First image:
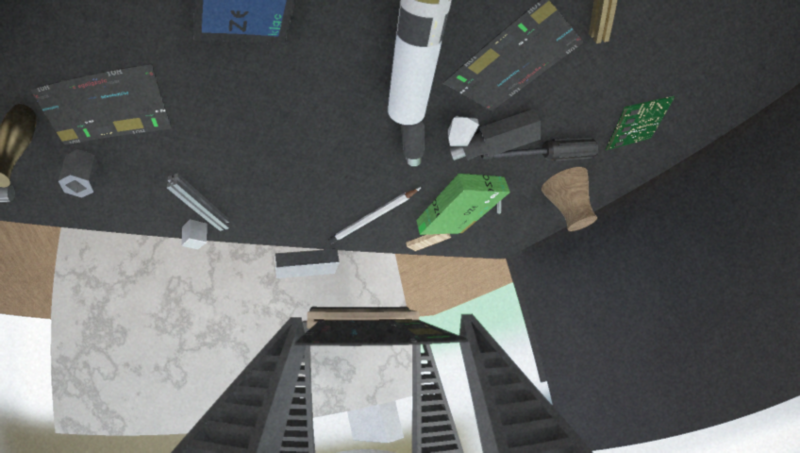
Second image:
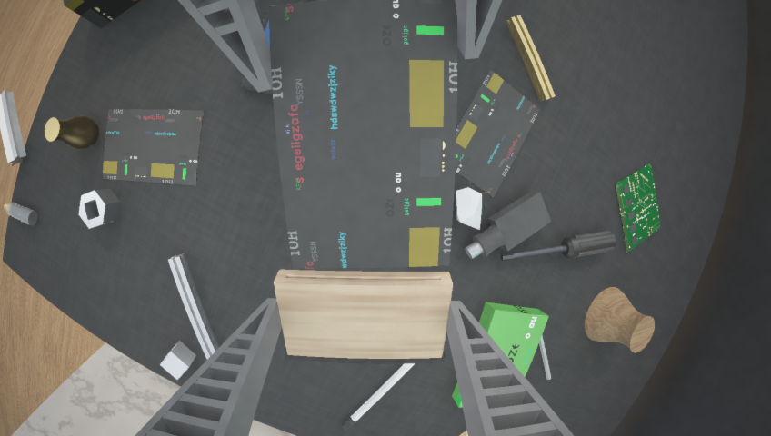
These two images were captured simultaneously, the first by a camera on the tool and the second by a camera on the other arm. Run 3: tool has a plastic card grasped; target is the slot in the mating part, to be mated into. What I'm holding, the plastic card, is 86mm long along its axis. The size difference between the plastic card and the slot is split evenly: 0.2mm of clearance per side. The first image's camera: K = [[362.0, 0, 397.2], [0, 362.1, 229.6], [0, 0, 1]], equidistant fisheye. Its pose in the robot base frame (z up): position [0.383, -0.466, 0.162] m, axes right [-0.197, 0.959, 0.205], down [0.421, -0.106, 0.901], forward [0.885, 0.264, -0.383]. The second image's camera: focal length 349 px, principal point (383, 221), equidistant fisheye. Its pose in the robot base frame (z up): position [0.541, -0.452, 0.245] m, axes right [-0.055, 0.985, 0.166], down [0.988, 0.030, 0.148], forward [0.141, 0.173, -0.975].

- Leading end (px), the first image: (369, 321)
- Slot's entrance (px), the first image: (363, 320)
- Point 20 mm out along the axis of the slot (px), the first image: (366, 323)
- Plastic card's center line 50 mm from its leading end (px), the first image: (376, 331)
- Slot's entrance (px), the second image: (362, 278)
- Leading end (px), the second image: (370, 267)
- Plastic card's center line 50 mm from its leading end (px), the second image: (364, 118)
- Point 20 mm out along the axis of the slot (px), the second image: (361, 225)
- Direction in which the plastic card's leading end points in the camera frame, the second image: [0.02, 0.92, 0.40]
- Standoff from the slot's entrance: 4.4 mm
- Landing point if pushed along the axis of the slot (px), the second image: (370, 278)
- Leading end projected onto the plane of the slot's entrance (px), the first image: (368, 320)
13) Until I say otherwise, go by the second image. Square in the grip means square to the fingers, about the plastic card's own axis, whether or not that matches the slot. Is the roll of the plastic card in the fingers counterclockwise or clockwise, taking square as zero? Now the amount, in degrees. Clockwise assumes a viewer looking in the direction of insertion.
Clockwise, 1°
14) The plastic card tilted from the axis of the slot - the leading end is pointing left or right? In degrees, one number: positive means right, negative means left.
2
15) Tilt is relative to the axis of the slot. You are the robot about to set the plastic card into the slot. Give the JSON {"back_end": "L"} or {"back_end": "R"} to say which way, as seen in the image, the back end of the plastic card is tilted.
{"back_end": "L"}
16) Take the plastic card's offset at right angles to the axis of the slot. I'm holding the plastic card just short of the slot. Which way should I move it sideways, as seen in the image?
Left.
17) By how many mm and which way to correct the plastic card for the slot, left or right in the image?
2.8 mm left
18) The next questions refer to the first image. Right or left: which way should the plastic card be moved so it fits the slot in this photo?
left
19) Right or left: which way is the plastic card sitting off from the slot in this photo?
right
